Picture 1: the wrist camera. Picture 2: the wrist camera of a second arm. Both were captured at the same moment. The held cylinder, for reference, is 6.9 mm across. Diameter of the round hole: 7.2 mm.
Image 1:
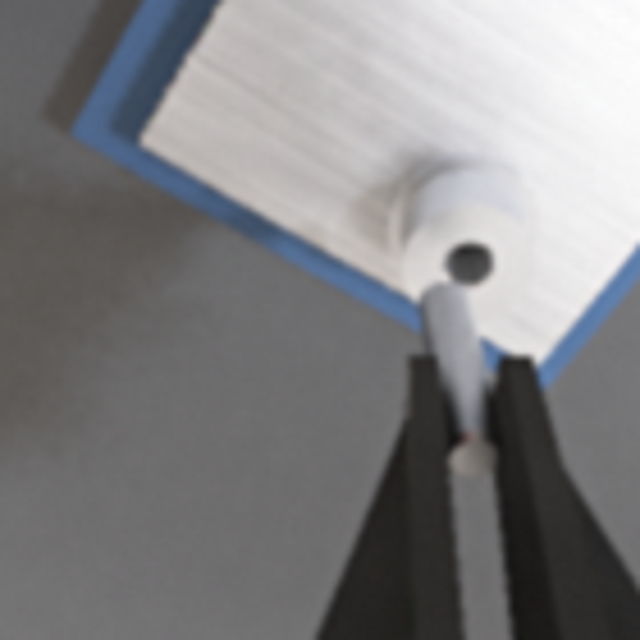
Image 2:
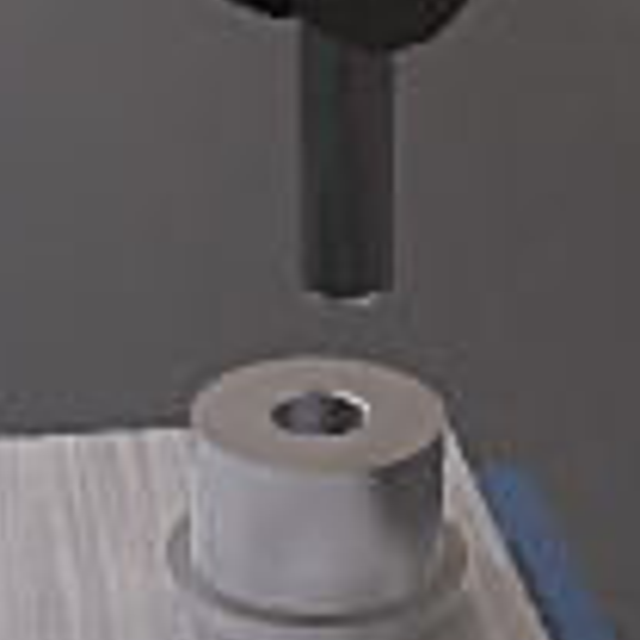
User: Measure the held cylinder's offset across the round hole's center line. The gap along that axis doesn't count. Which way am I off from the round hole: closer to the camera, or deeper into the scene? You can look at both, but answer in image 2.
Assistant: Closer to the camera.
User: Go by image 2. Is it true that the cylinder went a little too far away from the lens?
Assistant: No
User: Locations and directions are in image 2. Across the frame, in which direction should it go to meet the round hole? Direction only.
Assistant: left
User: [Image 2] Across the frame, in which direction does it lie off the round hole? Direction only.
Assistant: right
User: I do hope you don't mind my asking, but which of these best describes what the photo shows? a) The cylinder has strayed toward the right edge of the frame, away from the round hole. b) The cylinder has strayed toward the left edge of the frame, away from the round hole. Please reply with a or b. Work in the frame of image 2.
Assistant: a
